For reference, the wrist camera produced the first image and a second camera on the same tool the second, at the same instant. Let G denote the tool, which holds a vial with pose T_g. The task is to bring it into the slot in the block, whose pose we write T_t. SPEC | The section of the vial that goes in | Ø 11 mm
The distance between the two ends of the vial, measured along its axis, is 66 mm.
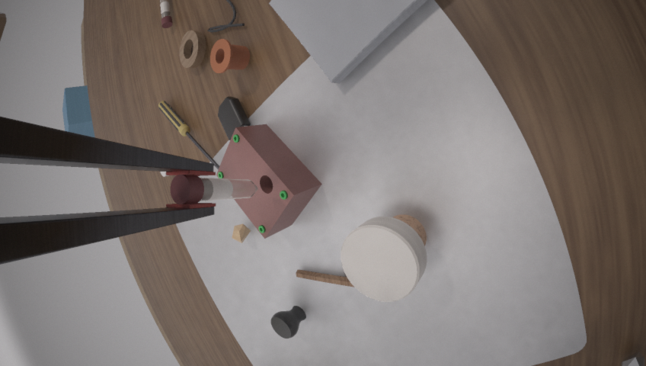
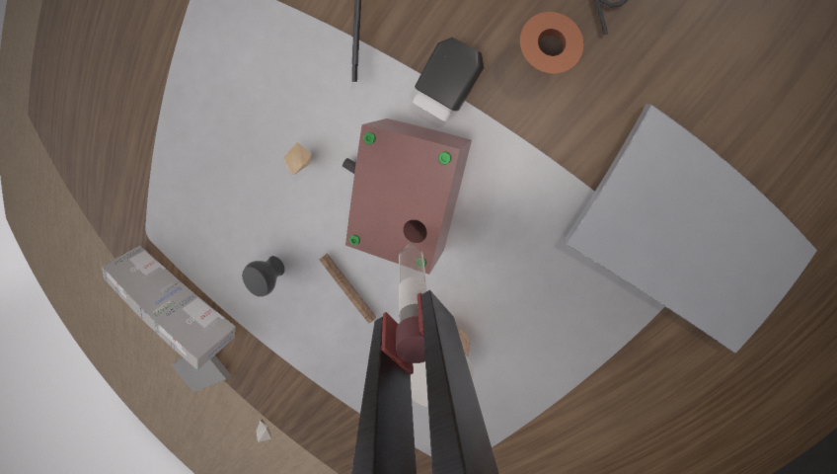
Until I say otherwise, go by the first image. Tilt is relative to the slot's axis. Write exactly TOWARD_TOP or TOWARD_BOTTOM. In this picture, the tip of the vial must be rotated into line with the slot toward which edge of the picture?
TOWARD_TOP
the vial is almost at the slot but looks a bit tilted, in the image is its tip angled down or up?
its tip is angled down.
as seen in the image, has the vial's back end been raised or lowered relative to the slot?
it's been raised.
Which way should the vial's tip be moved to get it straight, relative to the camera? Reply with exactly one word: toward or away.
toward
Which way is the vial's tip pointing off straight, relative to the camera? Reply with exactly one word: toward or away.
away
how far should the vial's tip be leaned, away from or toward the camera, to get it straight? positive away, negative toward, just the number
-20°
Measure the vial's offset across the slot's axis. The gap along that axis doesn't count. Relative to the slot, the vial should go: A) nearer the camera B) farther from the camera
B
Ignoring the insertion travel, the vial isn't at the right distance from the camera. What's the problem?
It's too close to the camera.
